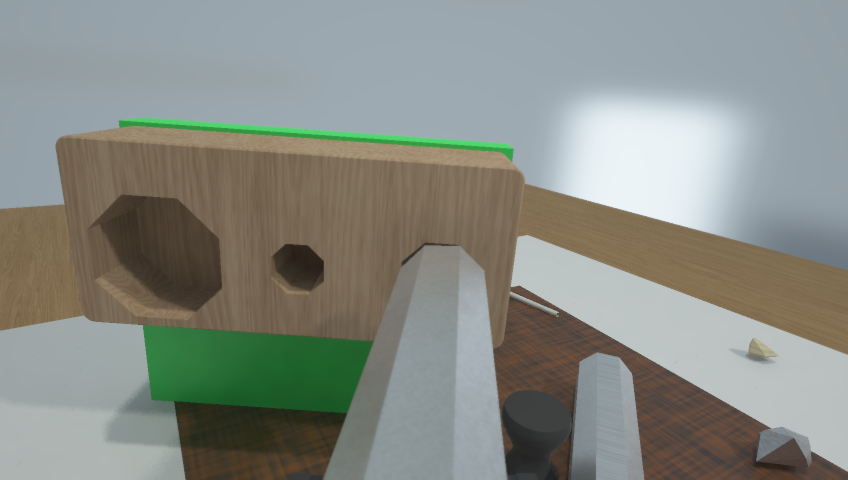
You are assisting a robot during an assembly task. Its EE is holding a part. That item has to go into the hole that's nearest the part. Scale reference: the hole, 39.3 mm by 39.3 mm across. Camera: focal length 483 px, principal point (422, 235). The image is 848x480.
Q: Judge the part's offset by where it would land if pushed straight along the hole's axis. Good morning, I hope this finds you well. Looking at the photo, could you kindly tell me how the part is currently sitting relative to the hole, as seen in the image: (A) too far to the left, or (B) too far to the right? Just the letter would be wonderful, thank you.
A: B
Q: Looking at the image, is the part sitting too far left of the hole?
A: No
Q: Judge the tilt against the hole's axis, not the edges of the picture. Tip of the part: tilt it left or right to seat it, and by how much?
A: Left by 3.8°
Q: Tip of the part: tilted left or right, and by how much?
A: Right by 3.8°
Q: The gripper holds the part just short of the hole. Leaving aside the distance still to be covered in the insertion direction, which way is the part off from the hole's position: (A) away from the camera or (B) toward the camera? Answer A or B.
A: B
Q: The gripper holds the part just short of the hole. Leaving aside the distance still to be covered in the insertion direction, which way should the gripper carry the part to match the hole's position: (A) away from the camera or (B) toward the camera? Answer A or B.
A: A
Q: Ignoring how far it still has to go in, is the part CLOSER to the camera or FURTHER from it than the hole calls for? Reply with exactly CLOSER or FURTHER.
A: CLOSER
